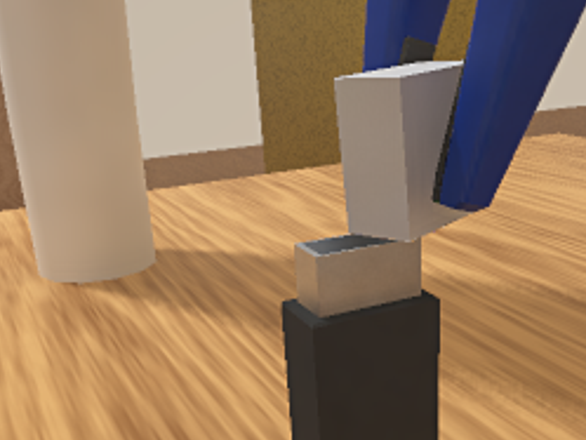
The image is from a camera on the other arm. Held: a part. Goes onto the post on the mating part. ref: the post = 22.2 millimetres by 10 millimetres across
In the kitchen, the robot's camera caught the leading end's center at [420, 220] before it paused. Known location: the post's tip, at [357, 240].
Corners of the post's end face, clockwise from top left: [293, 243], [394, 225], [420, 237], [315, 257]
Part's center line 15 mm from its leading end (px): [416, 141]
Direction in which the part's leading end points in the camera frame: [0.08, 0.92, 0.38]
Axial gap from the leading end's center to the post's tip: 3.0 mm
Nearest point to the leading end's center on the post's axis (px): [356, 225]
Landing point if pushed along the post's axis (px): [420, 235]

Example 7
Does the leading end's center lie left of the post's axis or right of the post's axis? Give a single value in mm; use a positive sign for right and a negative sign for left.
12.2

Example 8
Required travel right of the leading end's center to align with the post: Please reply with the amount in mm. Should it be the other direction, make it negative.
-12.2

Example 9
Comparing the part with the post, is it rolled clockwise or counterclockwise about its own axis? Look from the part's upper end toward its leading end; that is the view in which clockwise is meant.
Counterclockwise

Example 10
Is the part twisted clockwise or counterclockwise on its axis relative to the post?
Counterclockwise

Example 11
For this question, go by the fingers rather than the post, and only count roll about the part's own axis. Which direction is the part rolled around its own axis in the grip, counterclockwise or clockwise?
Counterclockwise

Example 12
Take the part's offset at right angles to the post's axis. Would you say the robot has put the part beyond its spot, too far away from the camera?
Yes

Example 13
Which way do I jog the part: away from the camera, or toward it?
toward

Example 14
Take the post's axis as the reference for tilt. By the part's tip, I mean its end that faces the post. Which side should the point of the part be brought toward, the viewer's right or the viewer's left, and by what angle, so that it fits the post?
The viewer's left, 2.9°

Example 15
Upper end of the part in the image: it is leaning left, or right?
left
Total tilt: 2.9°
